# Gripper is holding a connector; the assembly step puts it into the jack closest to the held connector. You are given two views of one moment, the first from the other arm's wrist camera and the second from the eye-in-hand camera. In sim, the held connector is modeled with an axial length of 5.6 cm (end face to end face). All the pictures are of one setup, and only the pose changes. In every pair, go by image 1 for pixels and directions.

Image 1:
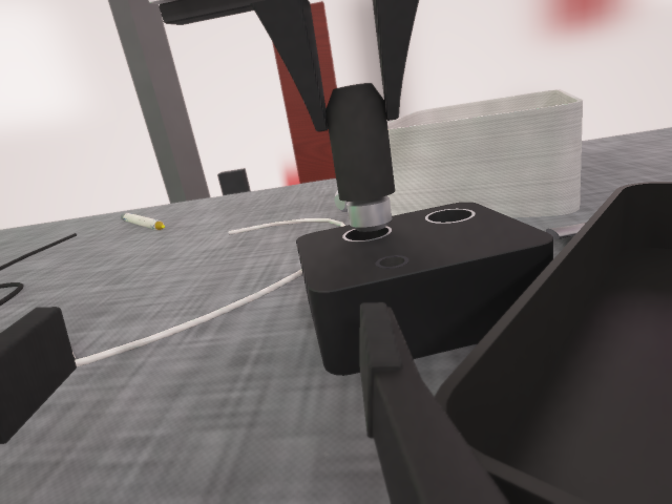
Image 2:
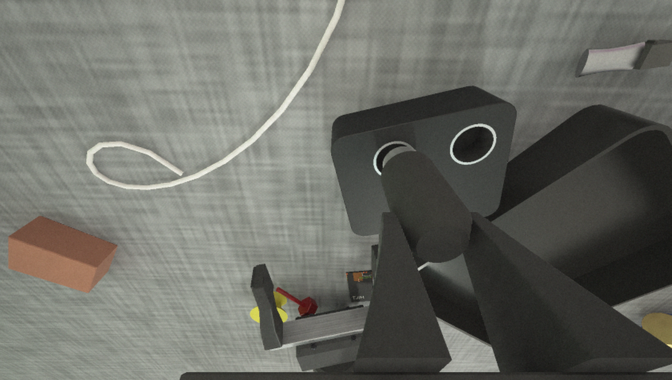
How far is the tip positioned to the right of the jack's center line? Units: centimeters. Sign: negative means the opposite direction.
0.2

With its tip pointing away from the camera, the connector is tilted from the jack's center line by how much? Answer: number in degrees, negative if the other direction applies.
-3
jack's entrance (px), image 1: (367, 233)
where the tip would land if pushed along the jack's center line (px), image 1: (372, 231)
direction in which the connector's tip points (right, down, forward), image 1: [0.16, 0.94, 0.29]

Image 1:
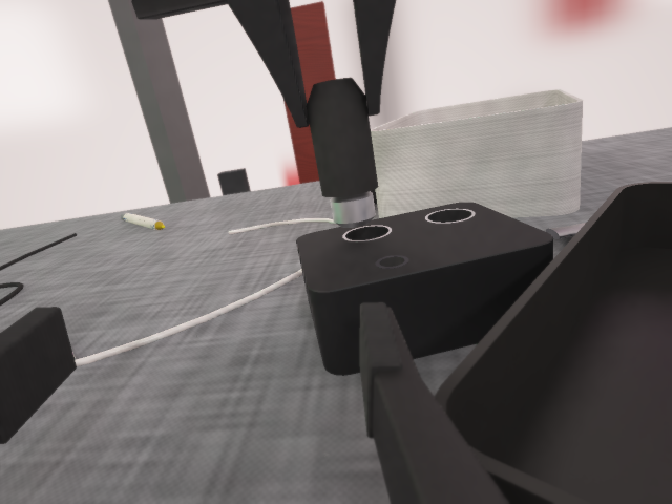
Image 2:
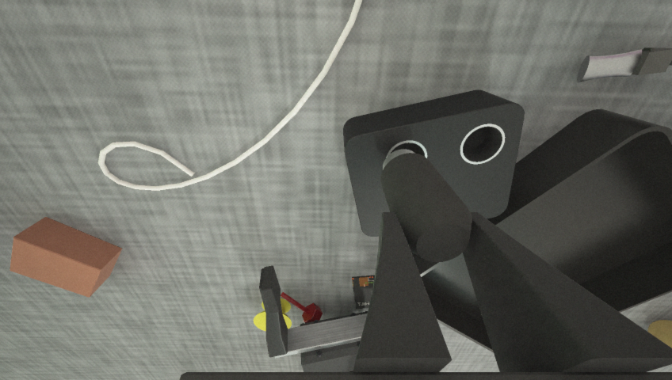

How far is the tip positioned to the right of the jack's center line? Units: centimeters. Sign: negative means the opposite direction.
-0.4

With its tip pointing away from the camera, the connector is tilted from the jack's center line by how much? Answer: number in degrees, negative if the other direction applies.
-2
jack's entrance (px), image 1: (367, 233)
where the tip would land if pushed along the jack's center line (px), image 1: (357, 234)
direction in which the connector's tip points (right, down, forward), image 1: [0.17, 0.94, 0.30]

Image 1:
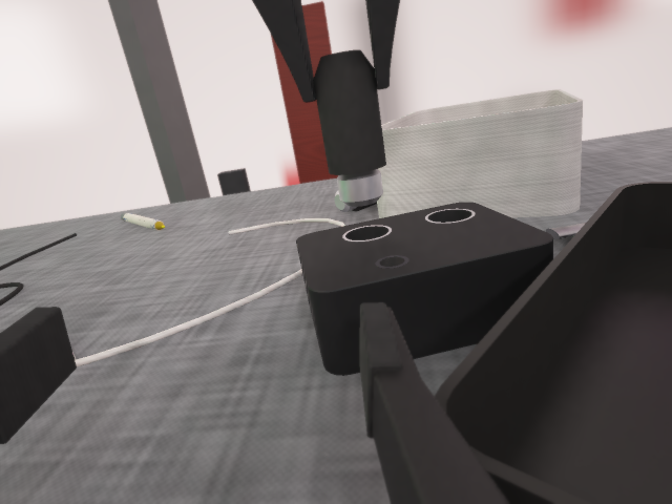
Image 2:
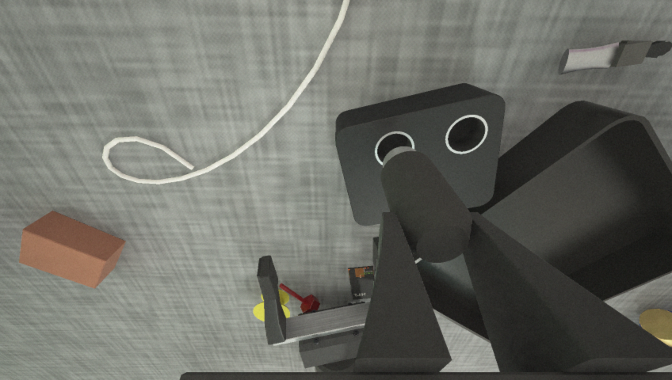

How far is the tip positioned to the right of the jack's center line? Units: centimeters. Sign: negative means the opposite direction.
0.0

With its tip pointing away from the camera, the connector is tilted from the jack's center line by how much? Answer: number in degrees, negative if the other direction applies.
0
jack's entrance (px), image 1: (367, 233)
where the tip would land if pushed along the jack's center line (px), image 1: (367, 233)
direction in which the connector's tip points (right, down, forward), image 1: [0.16, 0.93, 0.33]

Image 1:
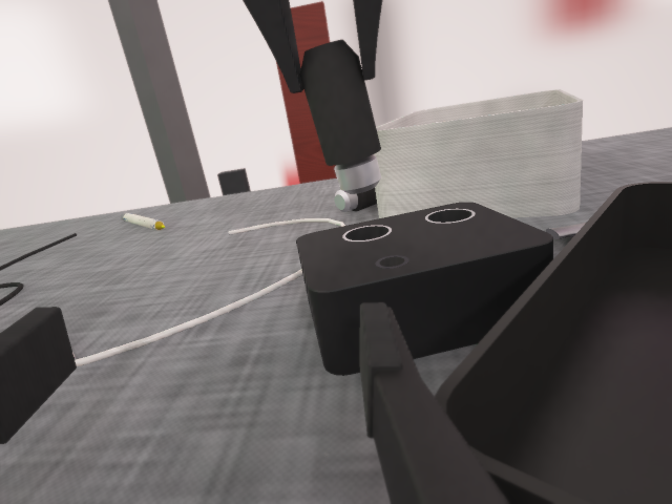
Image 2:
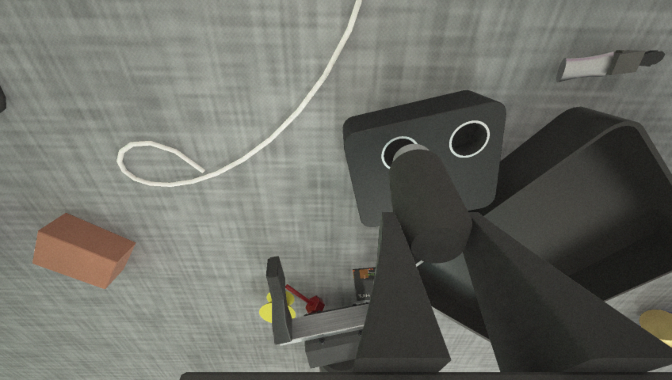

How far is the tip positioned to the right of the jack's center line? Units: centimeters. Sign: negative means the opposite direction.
0.1

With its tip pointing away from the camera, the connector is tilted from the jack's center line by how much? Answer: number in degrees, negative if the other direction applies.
3
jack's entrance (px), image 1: (367, 233)
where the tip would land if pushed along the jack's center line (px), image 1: (368, 229)
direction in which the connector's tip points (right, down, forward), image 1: [0.28, 0.89, 0.36]

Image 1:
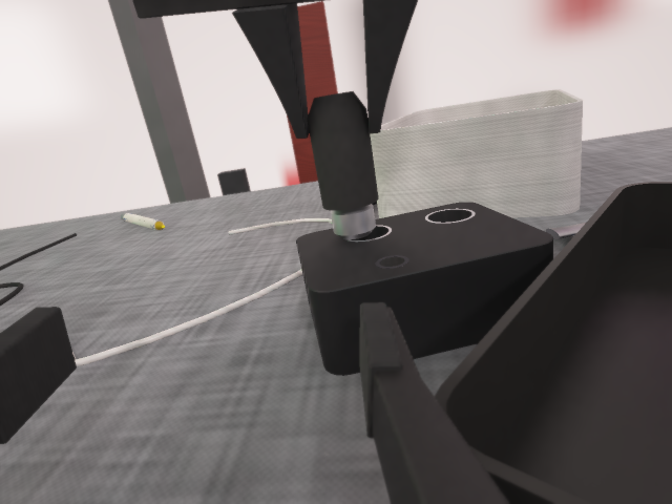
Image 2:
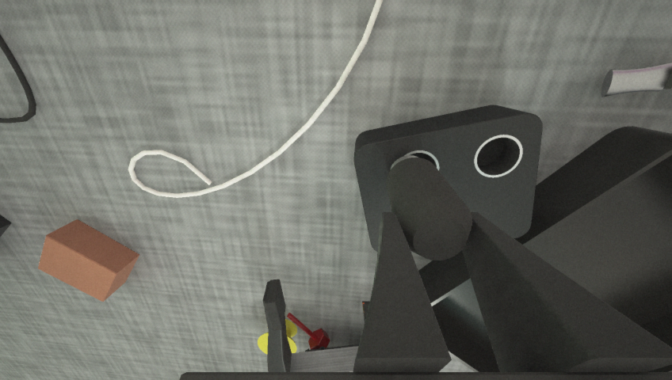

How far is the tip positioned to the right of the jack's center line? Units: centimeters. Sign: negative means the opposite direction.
-0.5

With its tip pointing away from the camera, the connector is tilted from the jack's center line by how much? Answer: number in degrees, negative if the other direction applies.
0
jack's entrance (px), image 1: (367, 233)
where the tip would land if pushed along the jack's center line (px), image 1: (355, 234)
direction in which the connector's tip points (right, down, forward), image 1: [0.16, 0.93, 0.33]

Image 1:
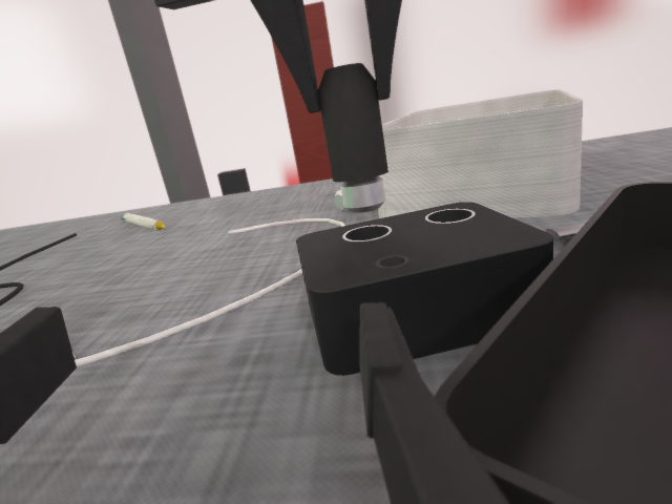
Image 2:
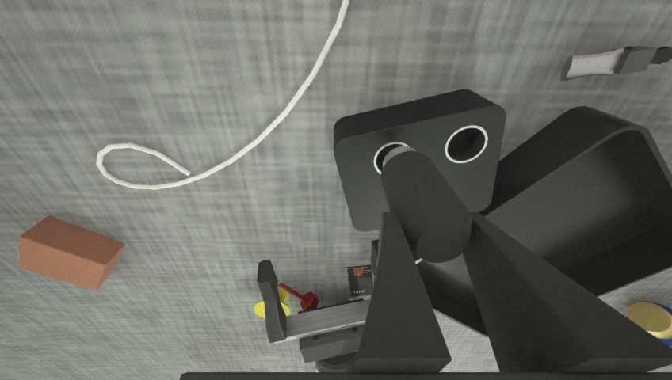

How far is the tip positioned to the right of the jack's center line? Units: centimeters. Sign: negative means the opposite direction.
0.1

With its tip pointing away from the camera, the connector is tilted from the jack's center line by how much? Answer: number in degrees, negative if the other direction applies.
-3
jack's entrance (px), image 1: (367, 233)
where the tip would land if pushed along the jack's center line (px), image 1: (368, 229)
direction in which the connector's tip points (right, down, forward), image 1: [0.17, 0.94, 0.28]
